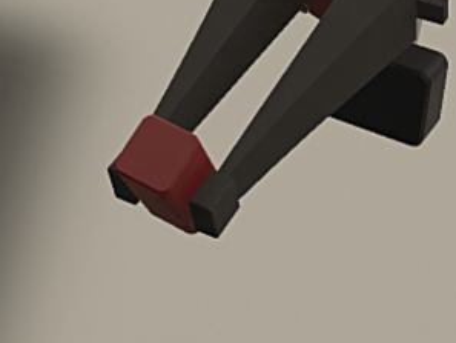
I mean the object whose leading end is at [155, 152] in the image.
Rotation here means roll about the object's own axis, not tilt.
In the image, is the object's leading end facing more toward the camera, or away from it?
Toward
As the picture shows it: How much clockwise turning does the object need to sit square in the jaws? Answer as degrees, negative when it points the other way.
-4.0
